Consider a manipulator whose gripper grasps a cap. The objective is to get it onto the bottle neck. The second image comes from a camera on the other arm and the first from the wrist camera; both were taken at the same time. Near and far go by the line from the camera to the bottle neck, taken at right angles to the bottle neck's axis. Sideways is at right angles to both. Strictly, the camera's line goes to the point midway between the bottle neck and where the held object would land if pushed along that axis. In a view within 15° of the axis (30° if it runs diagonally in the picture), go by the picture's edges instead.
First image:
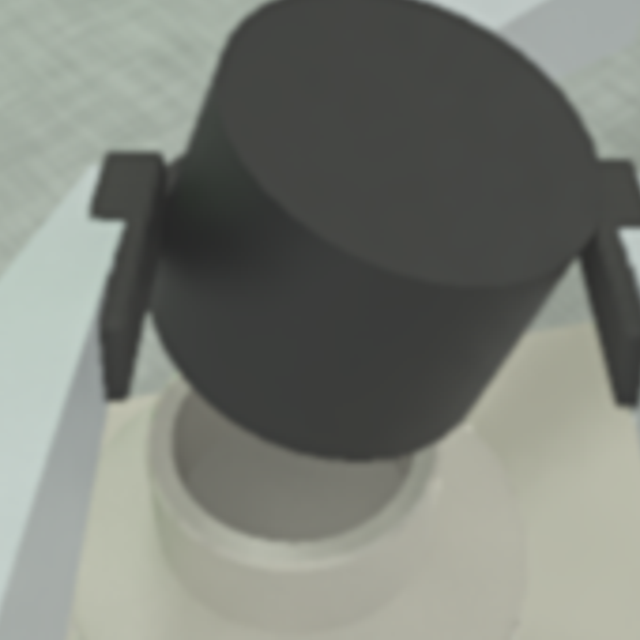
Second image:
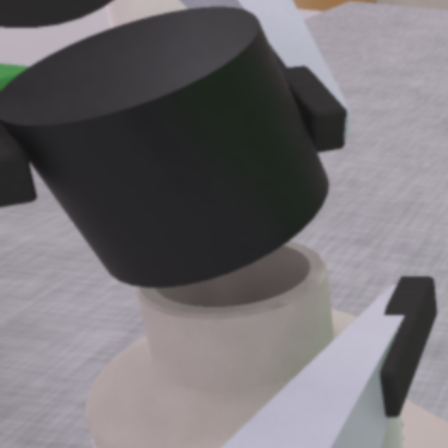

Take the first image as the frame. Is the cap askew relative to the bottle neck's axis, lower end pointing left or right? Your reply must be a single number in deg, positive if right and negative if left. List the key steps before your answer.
Lower end at (321, 309)
20 mm back along its center line: (385, 184)
If it were straight, that would be at (321, 177)
The difference has a component of 63.4 px right
At about 10.37 px/mm, that's 63.4 / 10.37 = 6.1 mm
Its rear end leans asin(6.1 / 20) = 18° that way, so its lower end points left
=> -18
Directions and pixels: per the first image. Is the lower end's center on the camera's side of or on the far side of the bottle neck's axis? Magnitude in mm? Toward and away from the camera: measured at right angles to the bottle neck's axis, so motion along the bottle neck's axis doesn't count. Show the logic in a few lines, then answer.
The first image: lower end at (321, 309), bottle neck at (293, 437)
The second image: lower end at (219, 216), bottle neck at (234, 271)
Let g be the gap along the axis, d the offset away from the first image's camera, and s the offset to the right in the first image
s ≈ 3.1 mm
In the first image it looks 13.5 mm out along the axis: 0.56 g + 0.83 d - 0.01 s = 13.5
In the second image it looks 9.7 mm out along the axis: 0.9 g - 0.41 d - 0.14 s = 9.7
Solving: g = 14.3 mm, d = 6.7 mm
=> Far side, 6.7 mm
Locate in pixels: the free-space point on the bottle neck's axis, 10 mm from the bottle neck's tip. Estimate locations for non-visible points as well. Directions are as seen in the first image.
(292, 384)
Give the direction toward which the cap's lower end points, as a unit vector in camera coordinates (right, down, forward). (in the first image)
[-0.31, 0.65, 0.69]
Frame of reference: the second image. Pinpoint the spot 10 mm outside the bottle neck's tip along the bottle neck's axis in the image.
(226, 222)
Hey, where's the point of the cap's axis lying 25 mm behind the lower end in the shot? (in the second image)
(143, 82)
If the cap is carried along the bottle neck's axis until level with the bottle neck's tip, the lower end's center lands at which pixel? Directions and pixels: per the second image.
(232, 289)
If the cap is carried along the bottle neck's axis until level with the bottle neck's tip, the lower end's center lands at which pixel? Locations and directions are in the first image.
(320, 389)
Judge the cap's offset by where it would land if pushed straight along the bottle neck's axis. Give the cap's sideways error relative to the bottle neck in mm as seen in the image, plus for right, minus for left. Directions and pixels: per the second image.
-0.8 mm
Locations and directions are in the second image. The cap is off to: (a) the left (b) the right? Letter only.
a
